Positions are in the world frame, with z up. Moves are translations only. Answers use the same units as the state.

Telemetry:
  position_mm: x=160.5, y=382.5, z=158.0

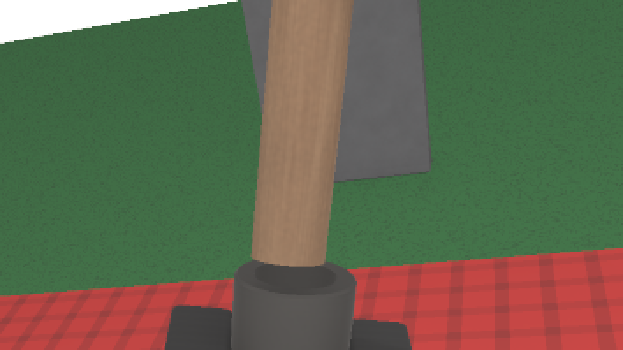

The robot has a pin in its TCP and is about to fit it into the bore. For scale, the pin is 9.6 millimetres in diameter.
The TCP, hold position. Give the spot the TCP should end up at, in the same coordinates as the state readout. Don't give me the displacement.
x=160.5, y=382.5, z=158.0
